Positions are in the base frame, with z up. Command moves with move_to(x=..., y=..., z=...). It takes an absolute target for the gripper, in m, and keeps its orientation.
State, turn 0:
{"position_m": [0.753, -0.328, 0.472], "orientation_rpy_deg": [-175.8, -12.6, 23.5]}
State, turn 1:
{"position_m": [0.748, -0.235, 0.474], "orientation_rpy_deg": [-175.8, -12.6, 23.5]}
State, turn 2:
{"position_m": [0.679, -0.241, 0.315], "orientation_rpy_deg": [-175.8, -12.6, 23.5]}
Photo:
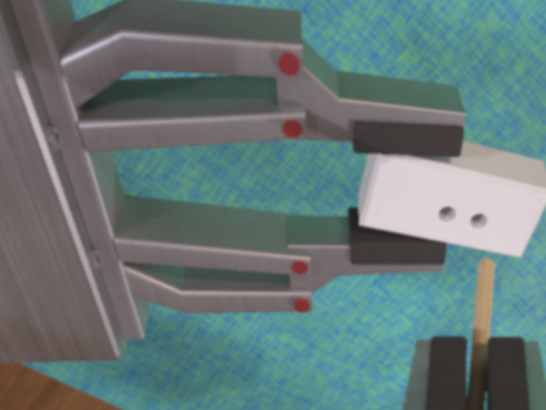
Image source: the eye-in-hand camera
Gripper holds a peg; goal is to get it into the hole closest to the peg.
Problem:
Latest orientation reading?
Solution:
[-175.8, -12.6, 23.5]
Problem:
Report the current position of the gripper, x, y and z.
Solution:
[0.679, -0.241, 0.315]
